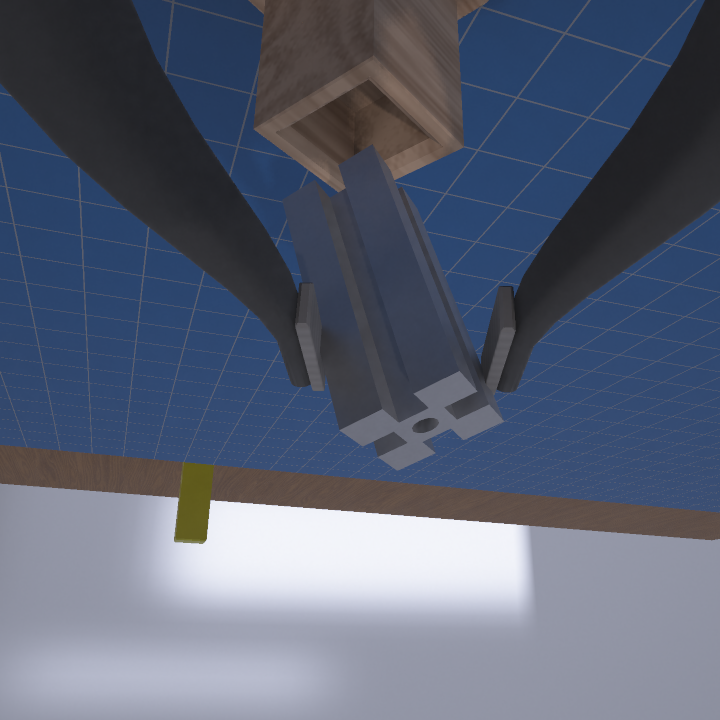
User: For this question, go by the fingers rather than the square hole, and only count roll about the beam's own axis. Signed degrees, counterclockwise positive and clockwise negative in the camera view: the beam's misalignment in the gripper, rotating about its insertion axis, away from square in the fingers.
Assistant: 27°
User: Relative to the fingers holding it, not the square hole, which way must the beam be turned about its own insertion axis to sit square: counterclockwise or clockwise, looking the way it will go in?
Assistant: Clockwise
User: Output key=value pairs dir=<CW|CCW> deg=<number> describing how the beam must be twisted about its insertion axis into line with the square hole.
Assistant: dir=CCW deg=11
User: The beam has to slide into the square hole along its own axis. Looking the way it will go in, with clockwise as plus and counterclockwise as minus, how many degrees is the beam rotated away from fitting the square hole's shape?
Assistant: +11°
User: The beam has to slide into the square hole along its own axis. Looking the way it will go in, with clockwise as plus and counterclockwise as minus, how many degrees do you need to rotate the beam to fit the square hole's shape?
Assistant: -11°
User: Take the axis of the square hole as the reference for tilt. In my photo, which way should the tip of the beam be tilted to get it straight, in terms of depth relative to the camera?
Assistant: Toward the camera
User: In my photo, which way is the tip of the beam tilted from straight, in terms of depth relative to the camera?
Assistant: Away from the camera
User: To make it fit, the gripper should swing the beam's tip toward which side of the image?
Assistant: Right
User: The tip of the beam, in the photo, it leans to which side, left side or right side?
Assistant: left
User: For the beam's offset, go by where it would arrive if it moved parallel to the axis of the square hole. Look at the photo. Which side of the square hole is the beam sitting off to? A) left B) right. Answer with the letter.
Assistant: A
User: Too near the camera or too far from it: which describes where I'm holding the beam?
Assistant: Too far from it.
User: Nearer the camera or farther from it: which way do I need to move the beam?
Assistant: Nearer the camera.
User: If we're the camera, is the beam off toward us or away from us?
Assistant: away from us
